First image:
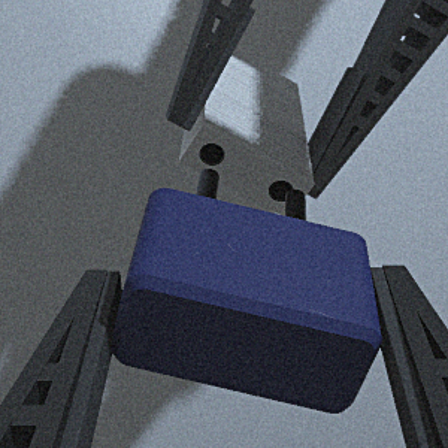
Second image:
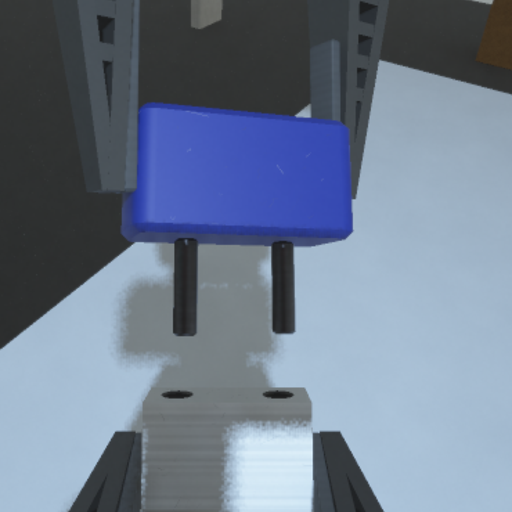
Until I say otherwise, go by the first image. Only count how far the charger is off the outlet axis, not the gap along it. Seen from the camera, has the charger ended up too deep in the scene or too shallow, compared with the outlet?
Too shallow
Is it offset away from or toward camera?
Toward
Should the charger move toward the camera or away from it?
away
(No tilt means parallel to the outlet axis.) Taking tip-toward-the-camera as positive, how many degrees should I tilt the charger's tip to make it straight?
-5 degrees
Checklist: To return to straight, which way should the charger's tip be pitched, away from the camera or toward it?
The tip should be pitched 5° away from the camera.
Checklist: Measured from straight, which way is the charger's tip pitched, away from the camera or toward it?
The tip is pitched 5° toward the camera.
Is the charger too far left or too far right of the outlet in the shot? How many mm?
Right, 1.2 mm
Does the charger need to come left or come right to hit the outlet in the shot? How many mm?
Left, 1.2 mm
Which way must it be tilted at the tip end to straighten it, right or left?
left
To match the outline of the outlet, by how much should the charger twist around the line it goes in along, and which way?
Clockwise, 17°.
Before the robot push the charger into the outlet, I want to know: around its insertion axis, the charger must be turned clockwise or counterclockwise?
Clockwise
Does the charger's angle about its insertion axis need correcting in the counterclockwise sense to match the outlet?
No.
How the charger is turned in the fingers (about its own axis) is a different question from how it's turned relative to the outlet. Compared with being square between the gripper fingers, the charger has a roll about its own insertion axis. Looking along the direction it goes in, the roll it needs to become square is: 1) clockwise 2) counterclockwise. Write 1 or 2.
2
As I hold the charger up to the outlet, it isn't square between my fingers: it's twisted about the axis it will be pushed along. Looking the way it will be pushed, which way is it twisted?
Clockwise
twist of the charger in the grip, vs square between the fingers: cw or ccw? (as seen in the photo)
cw
